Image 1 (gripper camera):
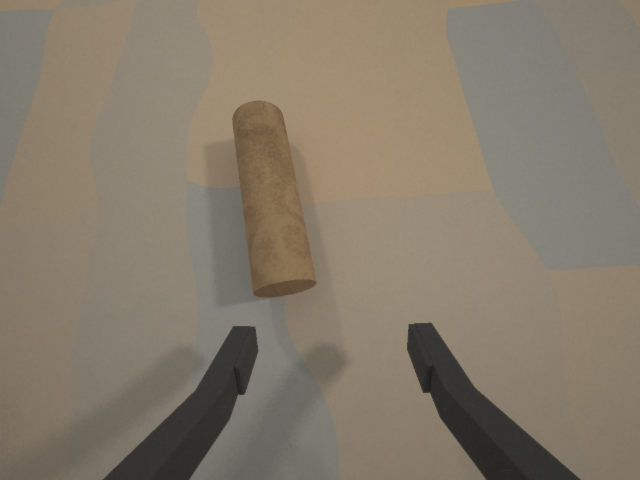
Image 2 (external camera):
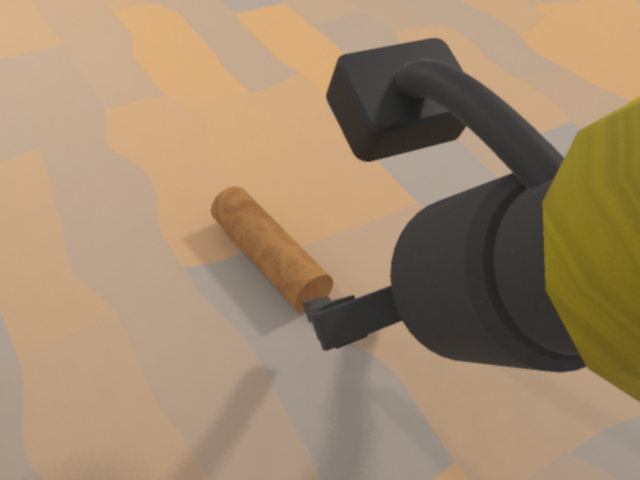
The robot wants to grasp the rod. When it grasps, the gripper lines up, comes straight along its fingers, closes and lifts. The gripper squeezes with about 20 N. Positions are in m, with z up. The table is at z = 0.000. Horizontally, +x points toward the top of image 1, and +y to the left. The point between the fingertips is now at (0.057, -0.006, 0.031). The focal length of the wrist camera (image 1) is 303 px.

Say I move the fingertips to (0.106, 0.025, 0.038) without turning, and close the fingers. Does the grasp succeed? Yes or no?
No

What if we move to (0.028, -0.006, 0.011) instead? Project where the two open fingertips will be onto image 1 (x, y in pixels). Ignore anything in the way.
(263, 415) and (403, 414)

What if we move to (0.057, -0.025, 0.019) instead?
(308, 339) and (447, 337)

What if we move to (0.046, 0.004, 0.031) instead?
(227, 370) and (382, 368)

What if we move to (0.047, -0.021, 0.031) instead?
(296, 365) and (452, 363)

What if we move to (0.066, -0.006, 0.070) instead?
(224, 295) and (439, 291)

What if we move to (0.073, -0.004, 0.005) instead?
(267, 304) and (385, 302)
